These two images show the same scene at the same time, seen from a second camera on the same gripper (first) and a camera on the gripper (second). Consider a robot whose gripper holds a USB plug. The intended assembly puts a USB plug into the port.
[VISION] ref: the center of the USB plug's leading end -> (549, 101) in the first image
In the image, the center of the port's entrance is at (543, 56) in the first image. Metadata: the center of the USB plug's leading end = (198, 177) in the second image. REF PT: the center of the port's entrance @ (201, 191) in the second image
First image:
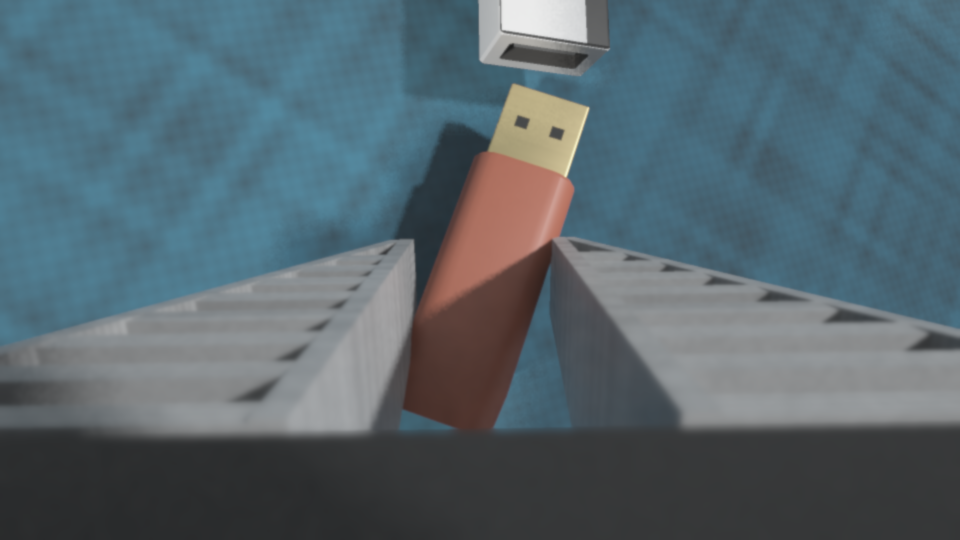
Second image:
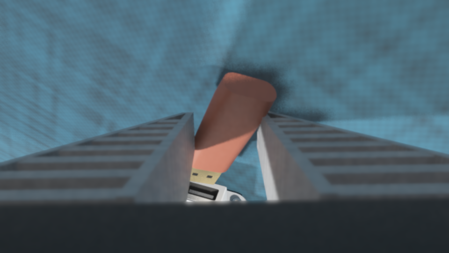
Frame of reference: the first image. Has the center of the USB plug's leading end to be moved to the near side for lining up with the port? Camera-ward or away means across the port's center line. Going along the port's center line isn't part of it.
Yes

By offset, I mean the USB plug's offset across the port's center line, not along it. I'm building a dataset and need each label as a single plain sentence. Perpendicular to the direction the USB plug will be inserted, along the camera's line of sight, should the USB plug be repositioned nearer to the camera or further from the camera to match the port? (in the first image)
It should be repositioned nearer to the camera.

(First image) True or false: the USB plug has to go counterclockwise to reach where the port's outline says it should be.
False.

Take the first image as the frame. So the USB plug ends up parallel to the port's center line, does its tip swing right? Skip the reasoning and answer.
No

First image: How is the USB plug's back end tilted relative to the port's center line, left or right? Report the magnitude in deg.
19 deg left

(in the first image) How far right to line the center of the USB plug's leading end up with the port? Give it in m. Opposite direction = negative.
-0.0006

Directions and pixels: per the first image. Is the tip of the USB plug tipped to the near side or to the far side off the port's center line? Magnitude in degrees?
8 deg to the far side
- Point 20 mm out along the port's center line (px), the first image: (548, 187)
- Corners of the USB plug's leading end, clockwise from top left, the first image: (512, 81), (590, 106), (585, 120), (510, 97)
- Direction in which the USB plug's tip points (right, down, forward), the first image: [0.33, -0.92, 0.23]
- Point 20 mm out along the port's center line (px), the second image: (197, 159)
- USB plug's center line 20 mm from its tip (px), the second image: (214, 148)
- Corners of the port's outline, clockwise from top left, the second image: (188, 181), (219, 189), (215, 201), (183, 192)
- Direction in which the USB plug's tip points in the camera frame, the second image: [-0.33, 0.59, 0.73]
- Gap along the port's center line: 0.0061 m
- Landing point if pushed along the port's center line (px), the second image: (199, 186)
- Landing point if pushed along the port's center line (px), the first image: (548, 63)
